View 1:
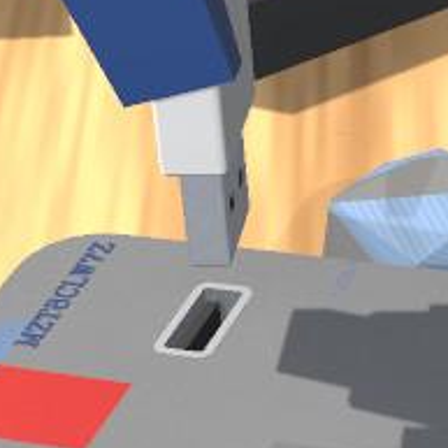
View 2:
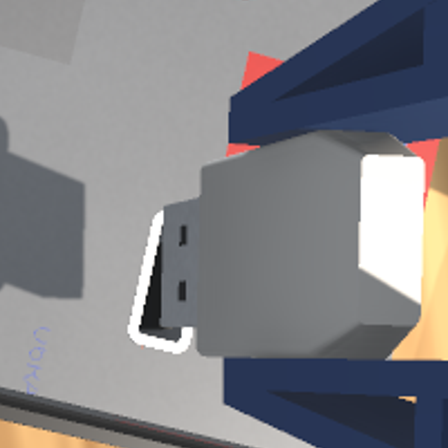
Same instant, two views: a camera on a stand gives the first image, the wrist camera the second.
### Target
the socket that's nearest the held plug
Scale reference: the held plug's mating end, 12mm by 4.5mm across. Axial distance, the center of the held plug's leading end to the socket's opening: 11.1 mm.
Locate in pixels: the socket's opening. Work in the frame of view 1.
[203, 319]
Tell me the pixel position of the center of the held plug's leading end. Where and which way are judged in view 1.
[220, 237]
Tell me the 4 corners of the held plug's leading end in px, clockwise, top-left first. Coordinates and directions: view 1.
[210, 208], [250, 208], [231, 267], [189, 267]
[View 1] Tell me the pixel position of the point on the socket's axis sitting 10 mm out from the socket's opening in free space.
[194, 241]
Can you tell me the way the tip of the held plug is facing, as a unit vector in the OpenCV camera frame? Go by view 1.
[0.15, 0.75, 0.65]
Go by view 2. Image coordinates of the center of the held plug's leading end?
[182, 266]
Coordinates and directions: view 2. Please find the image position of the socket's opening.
[171, 281]
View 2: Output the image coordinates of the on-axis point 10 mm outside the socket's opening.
[208, 277]
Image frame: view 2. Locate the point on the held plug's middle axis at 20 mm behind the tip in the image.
[270, 255]
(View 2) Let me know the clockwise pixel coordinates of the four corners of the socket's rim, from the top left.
[162, 219], [204, 230], [179, 343], [137, 333]
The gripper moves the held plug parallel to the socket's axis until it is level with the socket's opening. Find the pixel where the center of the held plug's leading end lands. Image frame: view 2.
[142, 272]
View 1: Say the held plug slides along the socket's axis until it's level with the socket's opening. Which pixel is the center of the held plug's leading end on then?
[230, 324]
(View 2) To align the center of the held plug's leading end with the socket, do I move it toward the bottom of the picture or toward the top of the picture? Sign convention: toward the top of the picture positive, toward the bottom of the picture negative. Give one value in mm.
-1.4
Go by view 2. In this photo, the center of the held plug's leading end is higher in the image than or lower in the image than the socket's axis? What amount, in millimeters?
1.4 mm higher
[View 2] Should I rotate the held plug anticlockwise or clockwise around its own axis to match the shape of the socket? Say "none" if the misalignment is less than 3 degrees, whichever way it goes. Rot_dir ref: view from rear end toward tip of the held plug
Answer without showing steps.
clockwise
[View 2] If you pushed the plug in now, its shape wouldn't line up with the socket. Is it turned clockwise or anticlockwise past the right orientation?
It's turned anticlockwise past it.
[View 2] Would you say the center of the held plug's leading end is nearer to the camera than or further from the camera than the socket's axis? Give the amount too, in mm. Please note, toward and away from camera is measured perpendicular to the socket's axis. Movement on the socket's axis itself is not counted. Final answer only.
3.0 mm nearer
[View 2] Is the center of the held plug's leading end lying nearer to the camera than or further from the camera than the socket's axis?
nearer
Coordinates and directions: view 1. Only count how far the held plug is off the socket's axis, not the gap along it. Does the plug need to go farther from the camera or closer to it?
Farther from the camera, by 1.6 mm.
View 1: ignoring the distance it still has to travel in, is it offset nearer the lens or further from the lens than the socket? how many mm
nearer the lens, 1.6 mm
